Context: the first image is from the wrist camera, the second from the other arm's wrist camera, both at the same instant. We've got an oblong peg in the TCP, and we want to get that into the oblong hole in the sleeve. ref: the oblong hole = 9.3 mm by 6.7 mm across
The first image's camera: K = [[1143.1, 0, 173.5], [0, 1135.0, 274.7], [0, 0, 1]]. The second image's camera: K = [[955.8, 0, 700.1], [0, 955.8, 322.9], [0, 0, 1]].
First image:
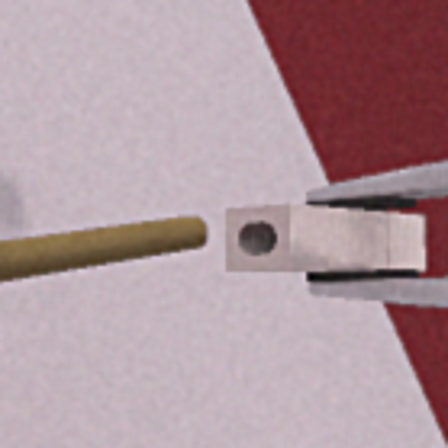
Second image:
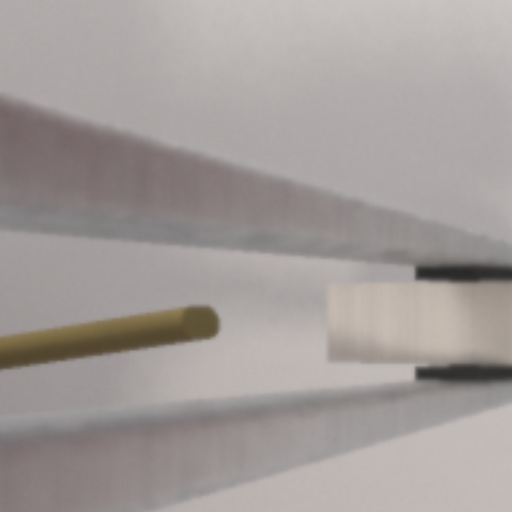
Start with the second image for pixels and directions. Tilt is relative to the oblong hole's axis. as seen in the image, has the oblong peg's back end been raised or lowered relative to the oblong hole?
it's been lowered.

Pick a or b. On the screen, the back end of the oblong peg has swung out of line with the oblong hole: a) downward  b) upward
a

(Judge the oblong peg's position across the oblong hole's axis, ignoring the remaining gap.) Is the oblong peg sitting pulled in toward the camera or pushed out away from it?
Pulled in toward the camera, 4.6 mm.
